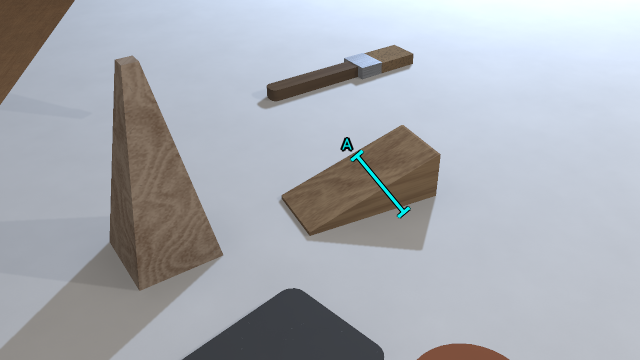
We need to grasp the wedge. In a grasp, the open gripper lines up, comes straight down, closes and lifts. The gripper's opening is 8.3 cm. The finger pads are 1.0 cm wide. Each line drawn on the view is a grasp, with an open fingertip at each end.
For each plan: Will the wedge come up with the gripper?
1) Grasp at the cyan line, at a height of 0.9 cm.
Yes.
